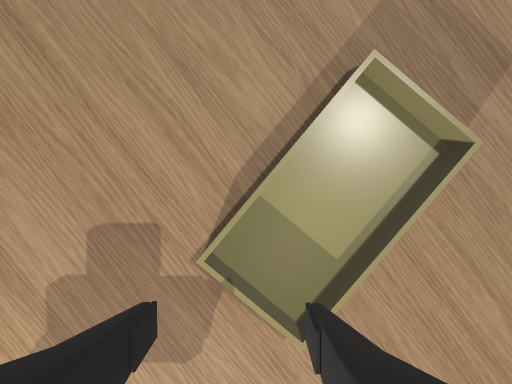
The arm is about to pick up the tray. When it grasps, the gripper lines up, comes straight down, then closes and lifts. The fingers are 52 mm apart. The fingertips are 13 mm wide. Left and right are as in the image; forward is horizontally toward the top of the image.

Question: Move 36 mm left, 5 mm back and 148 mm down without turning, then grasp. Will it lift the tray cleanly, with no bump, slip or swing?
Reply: Yes

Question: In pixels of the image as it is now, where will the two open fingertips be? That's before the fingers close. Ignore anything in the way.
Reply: (162, 250) and (232, 251)

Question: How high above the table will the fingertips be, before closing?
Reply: 17 mm

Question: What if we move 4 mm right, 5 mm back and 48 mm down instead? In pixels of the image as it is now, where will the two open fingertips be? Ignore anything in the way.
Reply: (193, 290) and (302, 291)
